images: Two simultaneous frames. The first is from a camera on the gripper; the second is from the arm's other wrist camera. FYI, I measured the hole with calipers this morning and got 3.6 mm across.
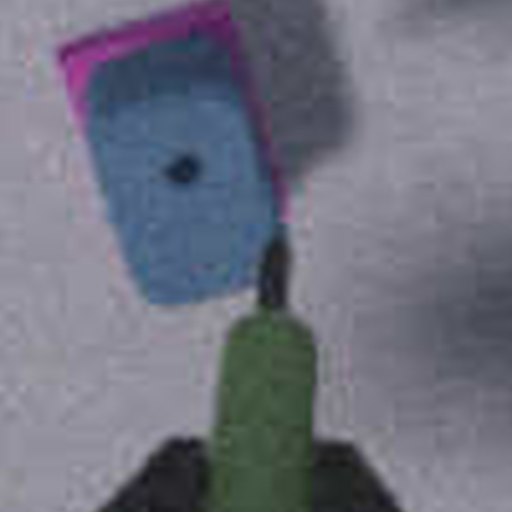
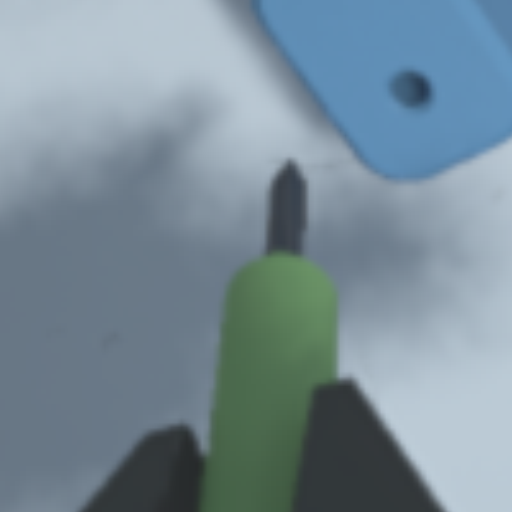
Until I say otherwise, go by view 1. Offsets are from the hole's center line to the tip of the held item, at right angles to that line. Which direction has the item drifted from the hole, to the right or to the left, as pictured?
It has drifted to the right.
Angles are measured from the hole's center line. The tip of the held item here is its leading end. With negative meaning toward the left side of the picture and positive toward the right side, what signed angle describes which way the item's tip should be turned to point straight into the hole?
-10.2°
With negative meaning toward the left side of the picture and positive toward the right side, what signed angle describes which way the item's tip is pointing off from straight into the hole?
+10.2°
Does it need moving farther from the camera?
No.
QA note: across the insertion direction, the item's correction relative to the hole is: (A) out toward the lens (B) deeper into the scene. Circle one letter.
A
